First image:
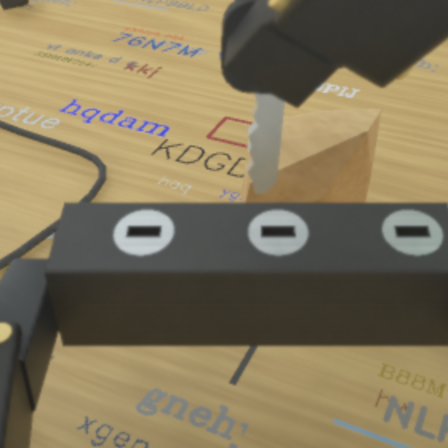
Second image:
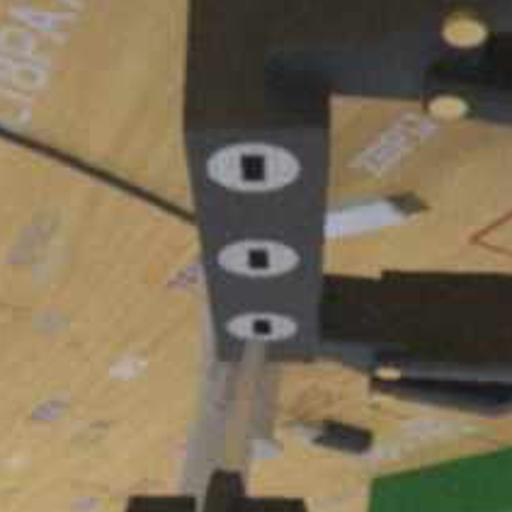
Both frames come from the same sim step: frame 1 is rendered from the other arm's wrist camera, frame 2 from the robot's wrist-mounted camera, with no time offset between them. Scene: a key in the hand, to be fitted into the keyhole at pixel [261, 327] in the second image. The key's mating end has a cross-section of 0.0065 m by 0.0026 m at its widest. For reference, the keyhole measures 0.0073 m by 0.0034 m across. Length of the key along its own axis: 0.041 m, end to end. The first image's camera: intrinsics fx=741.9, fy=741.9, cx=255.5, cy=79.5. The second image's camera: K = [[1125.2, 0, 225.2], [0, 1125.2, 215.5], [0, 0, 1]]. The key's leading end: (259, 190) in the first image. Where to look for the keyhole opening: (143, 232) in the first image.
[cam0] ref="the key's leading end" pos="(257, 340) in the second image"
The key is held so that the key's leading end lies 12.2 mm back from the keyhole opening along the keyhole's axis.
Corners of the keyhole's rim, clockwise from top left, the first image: (127, 226), (162, 226), (160, 238), (125, 238)
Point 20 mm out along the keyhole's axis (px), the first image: (134, 160)
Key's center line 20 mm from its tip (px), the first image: (266, 102)
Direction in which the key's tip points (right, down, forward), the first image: [-0.07, 0.89, 0.46]
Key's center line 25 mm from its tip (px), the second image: (229, 495)
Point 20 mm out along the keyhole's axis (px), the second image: (260, 435)
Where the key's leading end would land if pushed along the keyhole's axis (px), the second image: (258, 269)
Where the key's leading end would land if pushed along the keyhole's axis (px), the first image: (258, 232)
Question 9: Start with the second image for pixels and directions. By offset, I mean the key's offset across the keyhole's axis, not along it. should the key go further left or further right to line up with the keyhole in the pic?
further right
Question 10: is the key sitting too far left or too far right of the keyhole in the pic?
too far left
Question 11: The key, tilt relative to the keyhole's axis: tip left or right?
Right
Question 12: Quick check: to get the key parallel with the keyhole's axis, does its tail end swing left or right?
Right
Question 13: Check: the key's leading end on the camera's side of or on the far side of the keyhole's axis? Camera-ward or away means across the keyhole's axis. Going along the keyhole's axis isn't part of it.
Camera's side
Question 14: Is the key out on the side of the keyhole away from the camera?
No
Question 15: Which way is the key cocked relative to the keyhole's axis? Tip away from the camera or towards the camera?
Away
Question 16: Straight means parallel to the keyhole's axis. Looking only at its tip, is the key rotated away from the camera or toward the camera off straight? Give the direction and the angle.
Away from the camera, 4°
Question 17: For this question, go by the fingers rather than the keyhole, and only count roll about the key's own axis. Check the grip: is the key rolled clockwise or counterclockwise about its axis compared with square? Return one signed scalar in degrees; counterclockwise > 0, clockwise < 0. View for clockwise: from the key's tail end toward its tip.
+7
